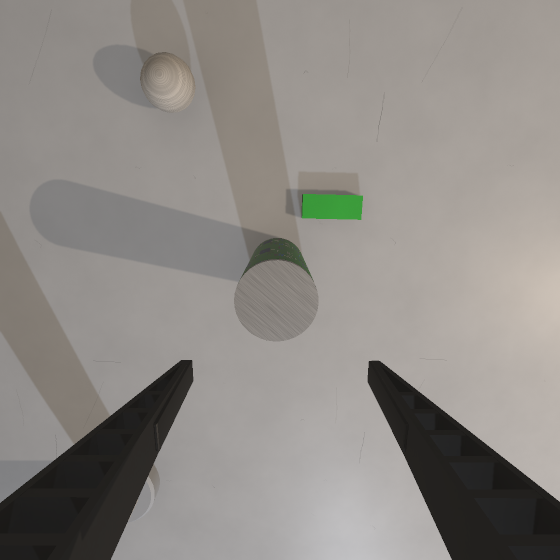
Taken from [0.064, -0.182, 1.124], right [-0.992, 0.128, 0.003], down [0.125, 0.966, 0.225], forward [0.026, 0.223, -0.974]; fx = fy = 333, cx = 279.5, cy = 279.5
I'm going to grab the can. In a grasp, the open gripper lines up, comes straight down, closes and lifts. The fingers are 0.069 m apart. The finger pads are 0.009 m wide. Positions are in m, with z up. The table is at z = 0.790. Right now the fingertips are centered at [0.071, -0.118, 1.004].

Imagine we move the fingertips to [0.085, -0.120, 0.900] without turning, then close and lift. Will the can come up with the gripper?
No

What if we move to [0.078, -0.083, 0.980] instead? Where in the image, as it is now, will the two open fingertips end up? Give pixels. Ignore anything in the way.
[204, 411] and [345, 412]
